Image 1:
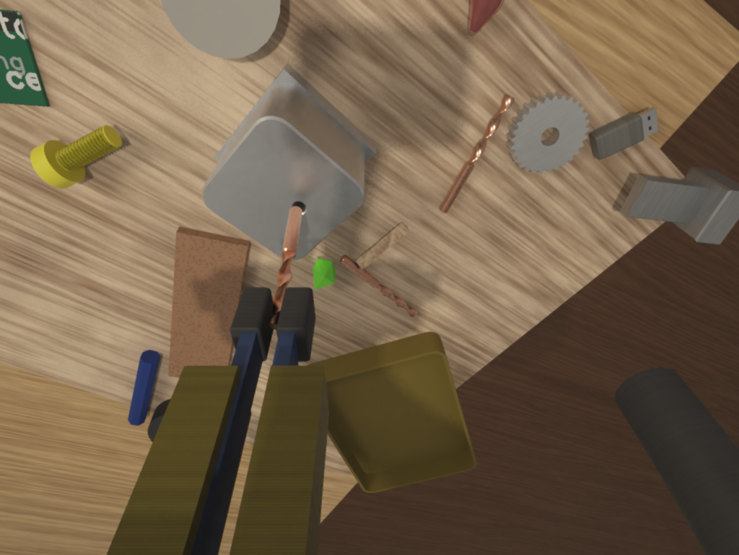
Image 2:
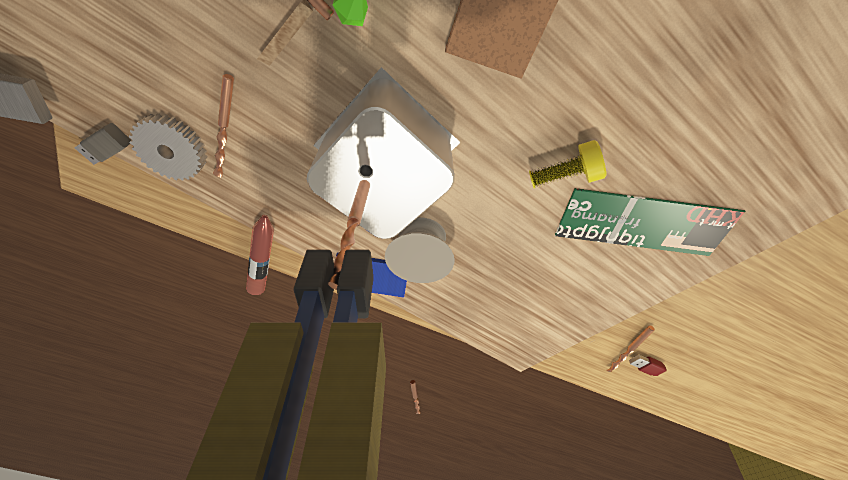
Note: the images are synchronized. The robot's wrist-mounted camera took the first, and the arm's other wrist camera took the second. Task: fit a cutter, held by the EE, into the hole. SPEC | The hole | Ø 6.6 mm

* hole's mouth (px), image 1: (298, 208)

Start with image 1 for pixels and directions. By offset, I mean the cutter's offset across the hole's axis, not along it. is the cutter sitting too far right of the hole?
no

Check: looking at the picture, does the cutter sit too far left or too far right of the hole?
Too far left
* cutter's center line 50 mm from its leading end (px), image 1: (283, 282)
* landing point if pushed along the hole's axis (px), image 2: (366, 176)
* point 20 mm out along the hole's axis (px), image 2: (361, 191)
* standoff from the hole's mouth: 0.7 cm
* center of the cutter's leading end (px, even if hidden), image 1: (296, 211)
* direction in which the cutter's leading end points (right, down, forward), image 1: [-0.03, -0.65, 0.76]
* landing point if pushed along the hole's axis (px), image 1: (298, 202)
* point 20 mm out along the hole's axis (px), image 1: (293, 232)

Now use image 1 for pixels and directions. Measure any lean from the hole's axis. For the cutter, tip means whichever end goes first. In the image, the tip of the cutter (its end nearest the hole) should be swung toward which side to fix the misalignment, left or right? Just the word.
right

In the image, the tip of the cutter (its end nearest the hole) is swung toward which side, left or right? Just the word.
left
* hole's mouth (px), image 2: (365, 171)
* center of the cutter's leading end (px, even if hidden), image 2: (364, 184)

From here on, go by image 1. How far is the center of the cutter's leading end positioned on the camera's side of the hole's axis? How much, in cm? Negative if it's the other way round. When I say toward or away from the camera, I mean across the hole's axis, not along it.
0.3

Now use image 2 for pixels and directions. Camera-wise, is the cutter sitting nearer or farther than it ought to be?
farther

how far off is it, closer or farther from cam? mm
farther, 3 mm
